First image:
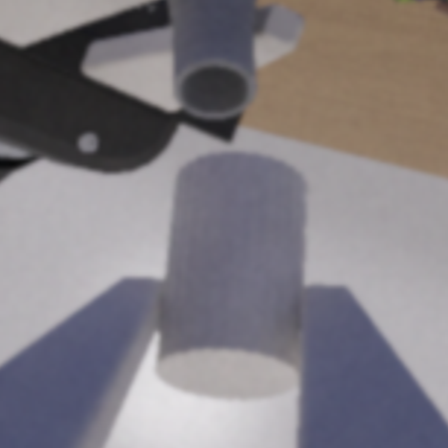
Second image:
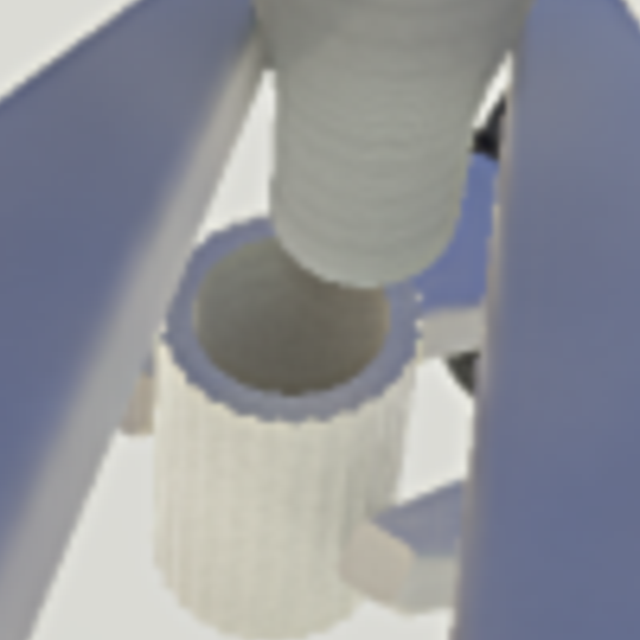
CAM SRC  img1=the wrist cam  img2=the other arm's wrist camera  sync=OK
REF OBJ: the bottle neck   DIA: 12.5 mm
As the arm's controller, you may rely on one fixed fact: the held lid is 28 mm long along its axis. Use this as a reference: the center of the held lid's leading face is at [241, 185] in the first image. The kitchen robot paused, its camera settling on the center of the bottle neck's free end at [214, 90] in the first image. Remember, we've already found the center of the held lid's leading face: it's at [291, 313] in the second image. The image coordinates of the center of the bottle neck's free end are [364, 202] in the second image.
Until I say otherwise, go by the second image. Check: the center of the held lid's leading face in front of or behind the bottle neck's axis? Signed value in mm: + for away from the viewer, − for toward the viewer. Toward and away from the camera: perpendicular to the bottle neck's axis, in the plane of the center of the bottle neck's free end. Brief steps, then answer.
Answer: The second image: leading end at [291, 313], bottle neck at [364, 202]
The first image: leading end at [241, 185], bottle neck at [214, 90]
Let g be the gap along the axis, d the offset away from the second image's camera, and s the offset to the right in the second image
s ≈ -4.2 mm
In the second image it looks 8.2 mm out along the axis: 0.48 g - 0.87 d - 0.02 s = 8.2
In the first image it looks 13.4 mm out along the axis: 0.72 g - 0.6 d - 0.36 s = 13.4
Solving: g = 16.2 mm, d = -0.4 mm
So: -0.4

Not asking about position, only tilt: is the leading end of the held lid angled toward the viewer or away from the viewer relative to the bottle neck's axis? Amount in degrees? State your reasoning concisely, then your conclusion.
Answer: Leading end at [291, 313]
20 mm back along its center line: [277, 475]
If it were straight, that would be at [282, 430]
The difference has a component of 47.3 px toward the viewer
At about 12.4 px/mm, that's 47.3 / 12.4 = 3.8 mm
Its tail end leans asin(3.8 / 20) = 11° that way, so its leading end points away from the viewer
So: 11° away

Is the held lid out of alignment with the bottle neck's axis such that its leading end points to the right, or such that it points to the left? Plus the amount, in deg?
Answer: 0°
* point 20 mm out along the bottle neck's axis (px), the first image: [217, 196]
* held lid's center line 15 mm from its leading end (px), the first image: [234, 282]
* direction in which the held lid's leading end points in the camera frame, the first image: [0.04, -0.87, 0.49]
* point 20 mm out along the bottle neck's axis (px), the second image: [348, 338]
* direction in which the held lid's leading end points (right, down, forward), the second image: [0.13, -0.73, -0.67]
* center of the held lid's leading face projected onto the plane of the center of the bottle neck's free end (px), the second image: [300, 201]
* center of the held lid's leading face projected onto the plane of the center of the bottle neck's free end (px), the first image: [238, 101]

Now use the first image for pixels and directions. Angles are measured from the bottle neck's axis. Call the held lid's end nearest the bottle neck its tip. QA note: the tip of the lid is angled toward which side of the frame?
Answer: Right

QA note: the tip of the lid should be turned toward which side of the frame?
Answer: Left
